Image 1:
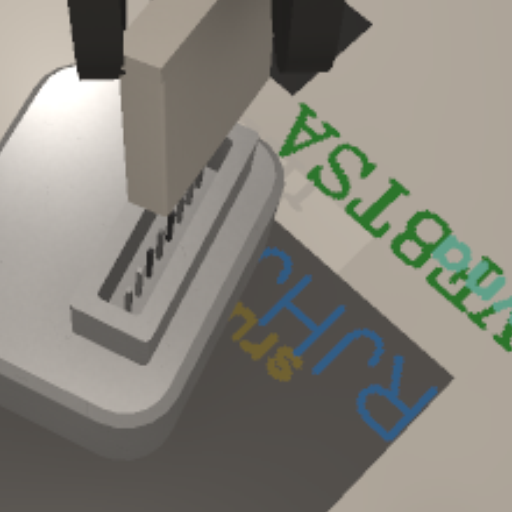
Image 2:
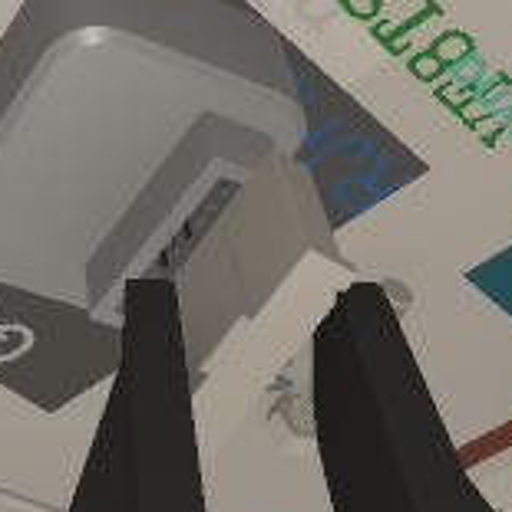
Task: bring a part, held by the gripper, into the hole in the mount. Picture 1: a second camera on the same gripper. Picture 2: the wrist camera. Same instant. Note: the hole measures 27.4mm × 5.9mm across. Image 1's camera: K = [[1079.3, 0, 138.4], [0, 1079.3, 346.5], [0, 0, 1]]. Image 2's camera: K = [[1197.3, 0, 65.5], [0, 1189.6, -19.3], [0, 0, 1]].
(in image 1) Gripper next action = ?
Tilt the part's back end 6 degrees right and 14 degrees to the near side, pivoting on its leading end. Roll it 4 degrees counterclockwise, as seen from its back end. Shift the part 3 mm left and 9 mm to the near side. Then guide it straight in.
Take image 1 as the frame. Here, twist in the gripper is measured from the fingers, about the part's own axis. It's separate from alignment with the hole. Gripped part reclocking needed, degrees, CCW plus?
+31°
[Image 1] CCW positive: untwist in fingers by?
+31°
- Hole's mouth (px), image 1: [167, 216]
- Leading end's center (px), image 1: [201, 137]
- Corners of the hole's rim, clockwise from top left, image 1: [193, 122], [235, 140], [139, 317], [95, 296]
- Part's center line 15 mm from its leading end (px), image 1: [202, 40]
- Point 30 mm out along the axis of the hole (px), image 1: [183, 79]
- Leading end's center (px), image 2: [227, 239]
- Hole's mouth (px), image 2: [184, 253]
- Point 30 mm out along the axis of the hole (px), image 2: [220, 459]
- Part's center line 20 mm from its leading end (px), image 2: [249, 341]
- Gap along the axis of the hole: 5 mm
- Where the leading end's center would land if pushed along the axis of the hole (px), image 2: [220, 207]
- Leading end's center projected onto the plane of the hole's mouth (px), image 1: [198, 159]
